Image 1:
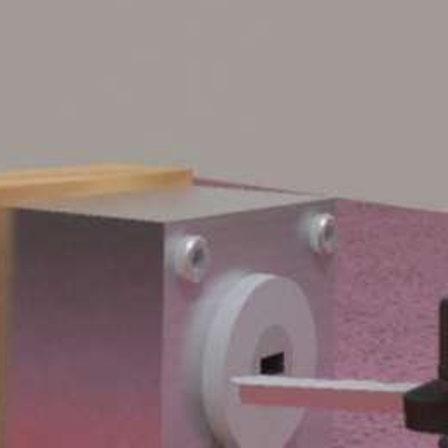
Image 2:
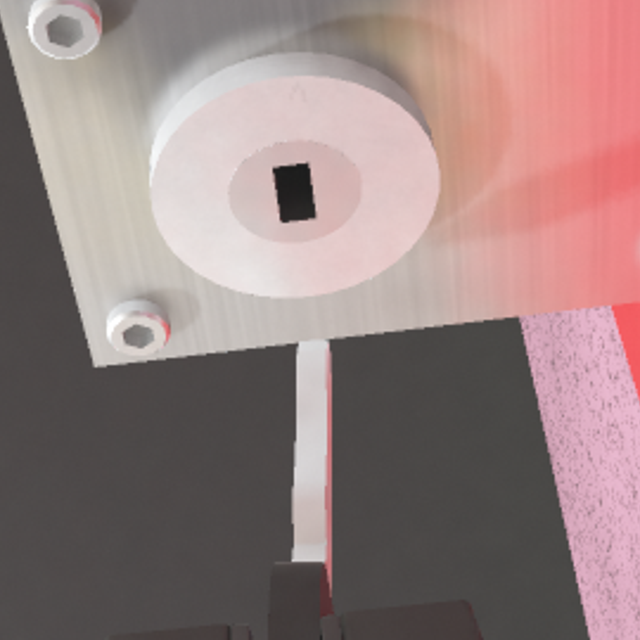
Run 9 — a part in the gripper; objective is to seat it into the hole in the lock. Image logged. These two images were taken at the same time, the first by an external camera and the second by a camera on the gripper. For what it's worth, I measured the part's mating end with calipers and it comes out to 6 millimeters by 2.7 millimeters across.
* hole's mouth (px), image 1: (272, 365)
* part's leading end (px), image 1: (233, 388)
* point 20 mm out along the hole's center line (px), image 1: (395, 386)
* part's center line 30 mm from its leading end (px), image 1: (435, 399)
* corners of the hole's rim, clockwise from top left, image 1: (260, 358), (284, 350), (283, 373), (259, 381)
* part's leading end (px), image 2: (315, 347)
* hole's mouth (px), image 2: (294, 193)
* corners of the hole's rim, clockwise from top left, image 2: (272, 167), (309, 162), (316, 218), (280, 222)
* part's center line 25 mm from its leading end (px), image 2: (311, 574)
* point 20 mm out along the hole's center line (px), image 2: (315, 355)
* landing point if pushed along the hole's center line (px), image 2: (311, 319)
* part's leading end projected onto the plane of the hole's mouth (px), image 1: (210, 384)
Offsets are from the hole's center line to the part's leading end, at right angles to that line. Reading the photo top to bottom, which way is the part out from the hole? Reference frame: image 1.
Toward the bottom
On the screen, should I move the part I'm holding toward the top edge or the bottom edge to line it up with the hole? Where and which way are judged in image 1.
top
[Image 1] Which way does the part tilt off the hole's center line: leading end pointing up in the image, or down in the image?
down
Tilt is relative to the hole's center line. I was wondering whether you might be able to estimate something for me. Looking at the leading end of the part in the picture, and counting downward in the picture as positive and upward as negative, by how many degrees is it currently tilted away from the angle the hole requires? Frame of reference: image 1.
+6°
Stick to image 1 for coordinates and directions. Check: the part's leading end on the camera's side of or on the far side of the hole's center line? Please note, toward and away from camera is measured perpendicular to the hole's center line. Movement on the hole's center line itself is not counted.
camera's side
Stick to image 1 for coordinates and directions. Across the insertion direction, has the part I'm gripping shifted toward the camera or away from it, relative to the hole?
It has shifted toward the camera.
